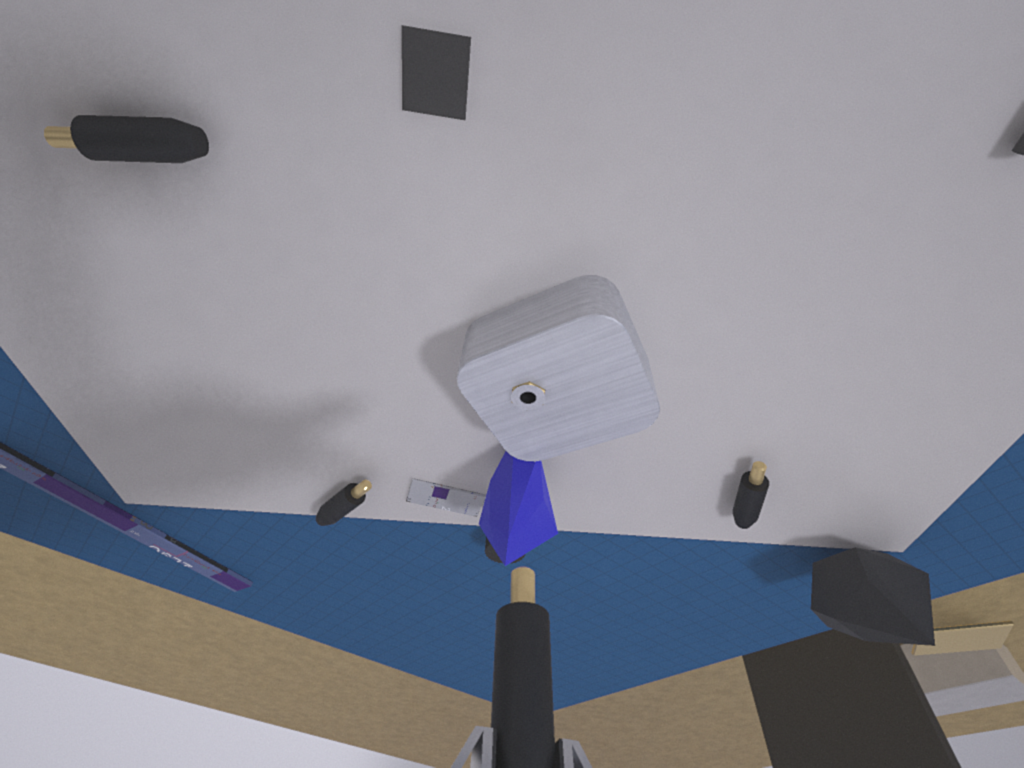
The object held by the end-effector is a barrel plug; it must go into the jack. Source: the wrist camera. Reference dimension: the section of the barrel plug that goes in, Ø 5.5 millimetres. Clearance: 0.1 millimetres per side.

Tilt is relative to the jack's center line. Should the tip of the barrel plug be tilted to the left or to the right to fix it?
The tip should be tilted to the right.

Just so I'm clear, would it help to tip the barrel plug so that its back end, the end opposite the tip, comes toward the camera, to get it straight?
No

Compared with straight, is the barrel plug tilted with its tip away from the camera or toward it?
It's tilted with its tip away from the camera.

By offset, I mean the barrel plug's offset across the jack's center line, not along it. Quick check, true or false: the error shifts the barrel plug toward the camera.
True

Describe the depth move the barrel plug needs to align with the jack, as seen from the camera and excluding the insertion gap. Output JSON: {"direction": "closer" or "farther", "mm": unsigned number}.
{"direction": "farther", "mm": 5.4}
